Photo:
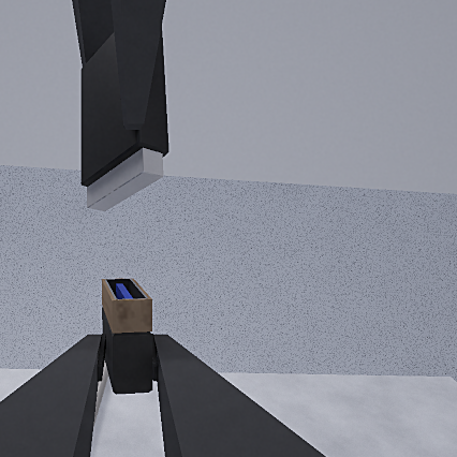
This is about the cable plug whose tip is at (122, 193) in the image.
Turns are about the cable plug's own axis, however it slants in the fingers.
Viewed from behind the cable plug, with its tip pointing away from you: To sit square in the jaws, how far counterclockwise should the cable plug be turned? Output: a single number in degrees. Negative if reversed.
-18
